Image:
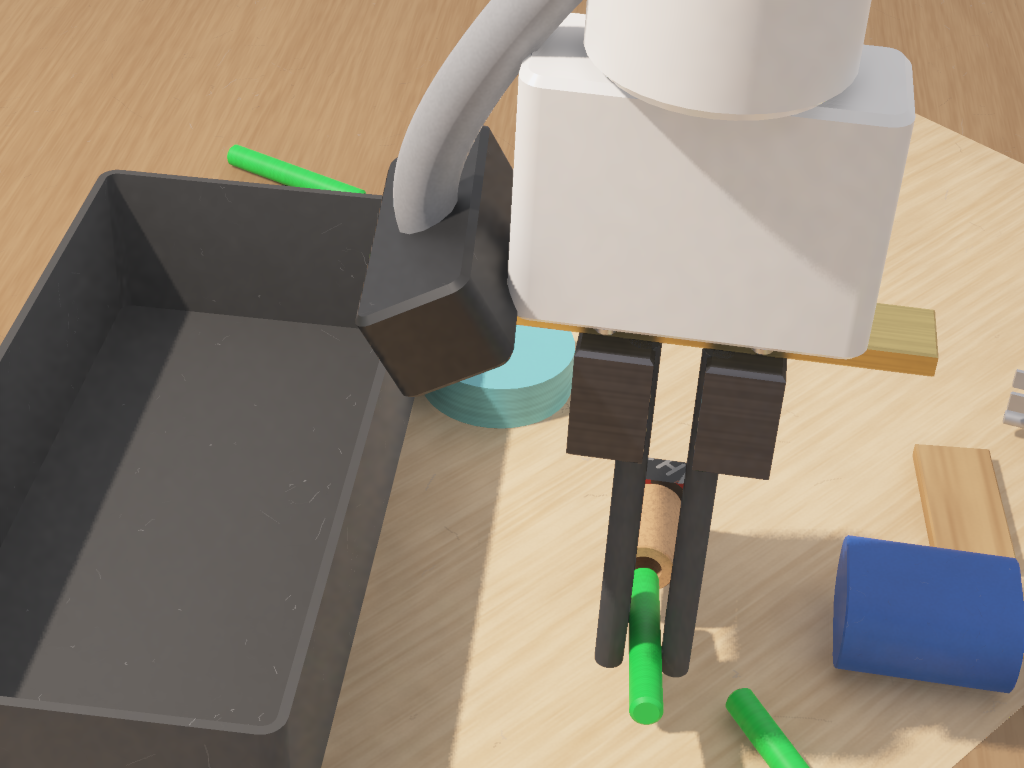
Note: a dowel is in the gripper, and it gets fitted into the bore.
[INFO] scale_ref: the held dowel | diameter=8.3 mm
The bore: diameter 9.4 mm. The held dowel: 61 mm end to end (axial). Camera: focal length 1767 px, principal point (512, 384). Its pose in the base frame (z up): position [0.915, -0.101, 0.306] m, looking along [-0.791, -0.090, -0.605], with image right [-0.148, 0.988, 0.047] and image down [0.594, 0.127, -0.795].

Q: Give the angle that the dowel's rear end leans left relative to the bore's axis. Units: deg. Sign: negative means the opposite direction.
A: -5
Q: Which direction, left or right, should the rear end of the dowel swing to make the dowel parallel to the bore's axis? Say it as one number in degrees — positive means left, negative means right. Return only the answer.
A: 5
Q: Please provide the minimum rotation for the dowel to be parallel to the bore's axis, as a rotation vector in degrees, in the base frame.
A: [0, 12, -5]
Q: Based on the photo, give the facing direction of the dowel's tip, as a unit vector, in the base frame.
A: [-0.98, -0.08, -0.20]
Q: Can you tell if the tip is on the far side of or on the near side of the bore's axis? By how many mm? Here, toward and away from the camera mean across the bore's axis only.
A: 1 mm to the far side
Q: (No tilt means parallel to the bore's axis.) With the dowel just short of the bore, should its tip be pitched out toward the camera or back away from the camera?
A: Out toward the camera
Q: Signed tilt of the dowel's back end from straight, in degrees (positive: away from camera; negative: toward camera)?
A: -12°
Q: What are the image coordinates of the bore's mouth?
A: (644, 569)
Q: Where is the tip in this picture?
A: (643, 579)
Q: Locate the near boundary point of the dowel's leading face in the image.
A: (644, 569)
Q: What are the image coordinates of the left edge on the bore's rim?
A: (627, 566)
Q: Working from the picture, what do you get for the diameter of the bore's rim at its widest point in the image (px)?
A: 34
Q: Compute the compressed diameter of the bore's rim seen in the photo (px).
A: 25
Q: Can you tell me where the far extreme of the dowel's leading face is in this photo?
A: (642, 588)
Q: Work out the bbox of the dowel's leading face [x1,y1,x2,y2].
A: [632, 569, 655, 588]
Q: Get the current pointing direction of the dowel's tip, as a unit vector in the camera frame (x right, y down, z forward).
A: [0.06, -0.43, 0.90]
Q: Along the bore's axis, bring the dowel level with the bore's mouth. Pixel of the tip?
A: (644, 570)
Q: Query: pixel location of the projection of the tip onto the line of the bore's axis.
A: (643, 577)
